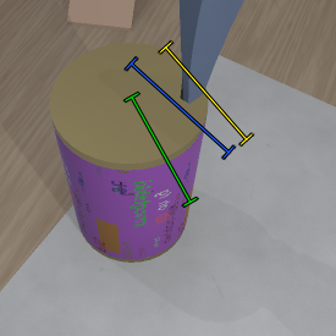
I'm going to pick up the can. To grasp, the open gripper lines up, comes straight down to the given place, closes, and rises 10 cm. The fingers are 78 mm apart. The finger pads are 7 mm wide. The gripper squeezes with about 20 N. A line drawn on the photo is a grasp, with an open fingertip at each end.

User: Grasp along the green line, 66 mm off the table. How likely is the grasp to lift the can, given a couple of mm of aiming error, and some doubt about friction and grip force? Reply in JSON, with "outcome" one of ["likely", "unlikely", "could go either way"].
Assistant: {"outcome": "likely"}
